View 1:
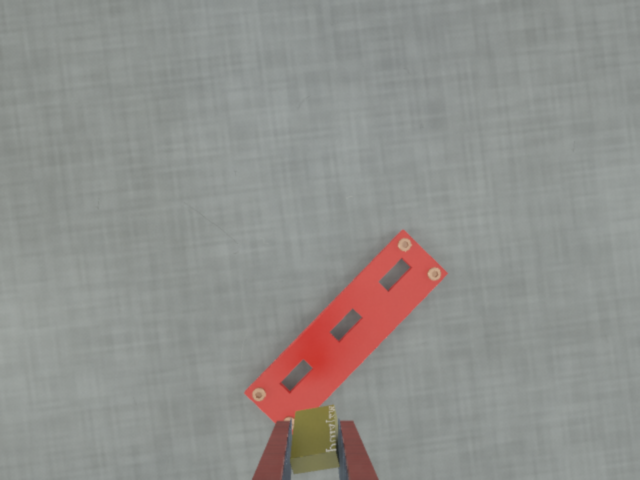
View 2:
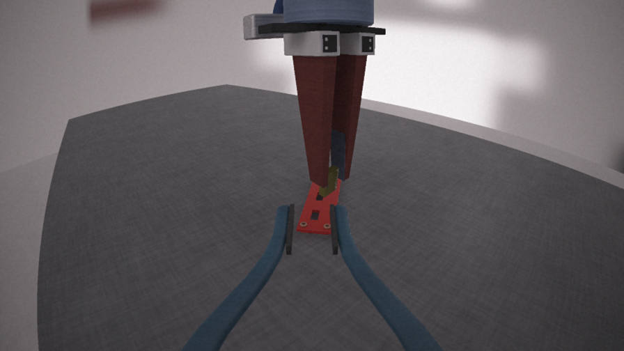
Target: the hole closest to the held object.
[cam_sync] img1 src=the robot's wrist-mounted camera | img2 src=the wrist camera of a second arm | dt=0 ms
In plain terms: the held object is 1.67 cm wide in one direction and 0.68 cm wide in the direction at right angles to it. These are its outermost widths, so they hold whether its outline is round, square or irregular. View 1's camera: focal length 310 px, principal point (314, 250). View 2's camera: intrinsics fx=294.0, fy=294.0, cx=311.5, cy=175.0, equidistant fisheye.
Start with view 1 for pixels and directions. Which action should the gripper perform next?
Swing the held object's rear end 3° right and 11° to the near side, pivoting on its leading end. Twist it 33° counterclockwise, as seen from its rear end. Shift the held object 9 mm left and 6 mm to the near side. Then push it straight in.

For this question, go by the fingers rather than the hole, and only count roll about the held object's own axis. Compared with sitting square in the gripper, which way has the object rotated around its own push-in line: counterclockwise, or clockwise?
It has rotated counterclockwise, by 13 degrees.

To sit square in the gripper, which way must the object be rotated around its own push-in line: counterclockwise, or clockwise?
It must be rotated clockwise, by 13 degrees.

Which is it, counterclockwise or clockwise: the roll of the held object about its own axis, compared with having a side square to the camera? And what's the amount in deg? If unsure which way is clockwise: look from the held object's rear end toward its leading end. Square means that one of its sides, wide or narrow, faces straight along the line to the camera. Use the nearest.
15° counterclockwise
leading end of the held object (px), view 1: (316, 414)
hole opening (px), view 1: (296, 376)
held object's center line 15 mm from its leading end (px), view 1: (315, 442)
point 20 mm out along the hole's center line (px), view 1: (294, 395)
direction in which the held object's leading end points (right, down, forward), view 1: [0.04, -0.19, 0.98]
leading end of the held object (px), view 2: (327, 191)
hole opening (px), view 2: (315, 214)
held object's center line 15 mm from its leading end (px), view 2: (329, 178)
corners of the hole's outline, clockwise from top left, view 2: (312, 209), (320, 210), (317, 220), (309, 219)
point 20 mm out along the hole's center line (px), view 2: (315, 196)
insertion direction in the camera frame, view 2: [0.00, 0.90, 0.43]
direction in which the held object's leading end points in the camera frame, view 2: [-0.06, 0.81, 0.59]
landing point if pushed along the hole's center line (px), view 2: (327, 214)
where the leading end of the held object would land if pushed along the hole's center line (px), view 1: (315, 388)
